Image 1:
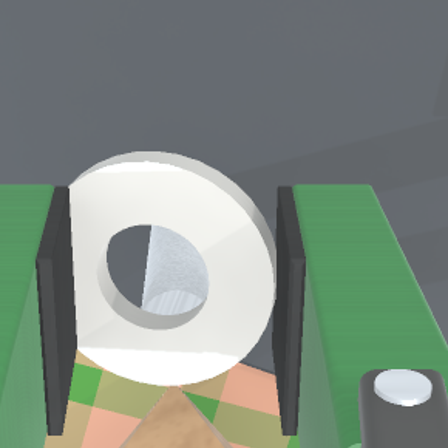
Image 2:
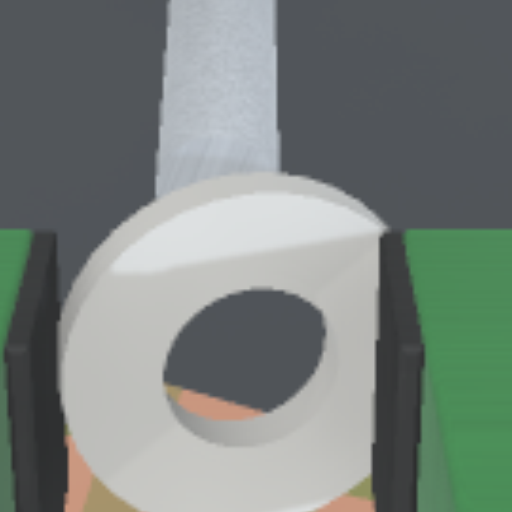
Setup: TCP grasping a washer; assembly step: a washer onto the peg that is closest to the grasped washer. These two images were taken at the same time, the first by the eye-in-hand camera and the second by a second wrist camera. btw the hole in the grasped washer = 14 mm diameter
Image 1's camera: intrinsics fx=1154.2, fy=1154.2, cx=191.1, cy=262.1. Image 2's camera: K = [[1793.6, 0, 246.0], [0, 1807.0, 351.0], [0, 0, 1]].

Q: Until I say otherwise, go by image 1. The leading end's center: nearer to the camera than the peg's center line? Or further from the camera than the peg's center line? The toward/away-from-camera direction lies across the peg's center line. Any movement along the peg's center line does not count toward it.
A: nearer
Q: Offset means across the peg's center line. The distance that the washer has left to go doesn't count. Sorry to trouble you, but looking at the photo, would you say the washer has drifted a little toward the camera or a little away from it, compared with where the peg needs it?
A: toward
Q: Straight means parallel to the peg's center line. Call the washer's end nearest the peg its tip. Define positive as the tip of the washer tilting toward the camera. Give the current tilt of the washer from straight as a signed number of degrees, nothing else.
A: 9
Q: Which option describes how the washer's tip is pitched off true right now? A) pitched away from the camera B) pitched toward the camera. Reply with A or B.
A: B
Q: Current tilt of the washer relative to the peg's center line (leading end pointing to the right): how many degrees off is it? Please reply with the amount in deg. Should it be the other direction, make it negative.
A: 13
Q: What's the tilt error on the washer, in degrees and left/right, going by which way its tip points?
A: 13° right
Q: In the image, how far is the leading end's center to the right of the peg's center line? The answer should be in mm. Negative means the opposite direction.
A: -2
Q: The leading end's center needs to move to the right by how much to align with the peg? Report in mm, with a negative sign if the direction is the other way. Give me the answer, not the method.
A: 2
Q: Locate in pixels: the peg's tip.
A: [176, 325]
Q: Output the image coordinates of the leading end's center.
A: [160, 264]
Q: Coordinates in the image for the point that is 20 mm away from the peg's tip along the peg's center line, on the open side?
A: [174, 383]
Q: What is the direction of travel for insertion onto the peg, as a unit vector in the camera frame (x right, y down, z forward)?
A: [0.00, -0.28, 0.96]
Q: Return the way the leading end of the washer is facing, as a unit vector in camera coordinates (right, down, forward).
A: [0.23, -0.41, 0.88]
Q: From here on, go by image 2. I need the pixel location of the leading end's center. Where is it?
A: [240, 344]
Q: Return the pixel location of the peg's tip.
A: [217, 190]
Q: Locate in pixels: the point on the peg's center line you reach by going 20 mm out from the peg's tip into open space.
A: [213, 347]
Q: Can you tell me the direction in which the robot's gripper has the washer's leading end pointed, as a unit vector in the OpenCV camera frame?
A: [-0.23, -0.48, 0.85]
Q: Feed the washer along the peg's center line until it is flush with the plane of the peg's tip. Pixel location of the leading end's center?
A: [240, 296]
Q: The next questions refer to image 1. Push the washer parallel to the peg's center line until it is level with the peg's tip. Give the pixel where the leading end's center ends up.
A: [162, 250]
